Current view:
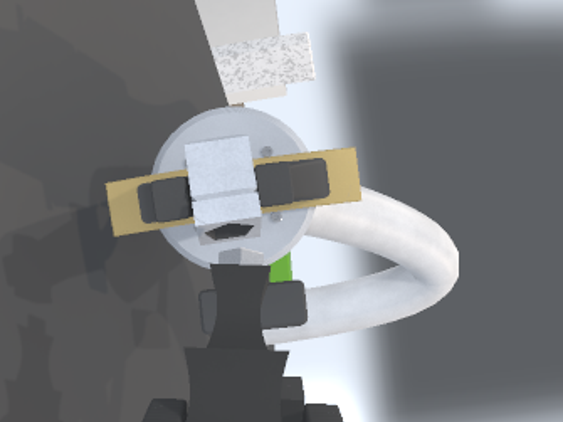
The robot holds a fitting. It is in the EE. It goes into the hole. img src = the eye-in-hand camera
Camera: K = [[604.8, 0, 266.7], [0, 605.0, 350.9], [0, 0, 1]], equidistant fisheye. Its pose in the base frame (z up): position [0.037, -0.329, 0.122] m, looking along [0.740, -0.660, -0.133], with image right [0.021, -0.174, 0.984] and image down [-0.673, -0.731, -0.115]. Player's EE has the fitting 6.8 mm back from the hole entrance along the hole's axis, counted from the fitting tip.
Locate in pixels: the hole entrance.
(229, 231)
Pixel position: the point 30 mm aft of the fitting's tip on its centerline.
(236, 371)
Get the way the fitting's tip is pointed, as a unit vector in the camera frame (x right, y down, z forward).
[0.03, -0.99, 0.15]
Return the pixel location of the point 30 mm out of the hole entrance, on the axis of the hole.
(247, 345)
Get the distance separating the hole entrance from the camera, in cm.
15.7 cm
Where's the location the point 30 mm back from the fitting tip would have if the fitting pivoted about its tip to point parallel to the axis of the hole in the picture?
(260, 370)
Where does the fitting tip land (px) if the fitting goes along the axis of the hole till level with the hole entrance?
(237, 229)
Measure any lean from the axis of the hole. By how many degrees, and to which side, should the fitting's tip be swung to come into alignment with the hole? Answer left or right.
10.9 degrees, left
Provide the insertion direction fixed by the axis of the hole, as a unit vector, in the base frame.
[0.73, 0.68, -0.06]
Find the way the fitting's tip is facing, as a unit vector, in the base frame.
[0.77, 0.62, 0.12]
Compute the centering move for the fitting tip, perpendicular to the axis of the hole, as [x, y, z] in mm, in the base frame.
[0.2, -0.4, -2.2]
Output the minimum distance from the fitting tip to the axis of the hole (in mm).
2.3 mm
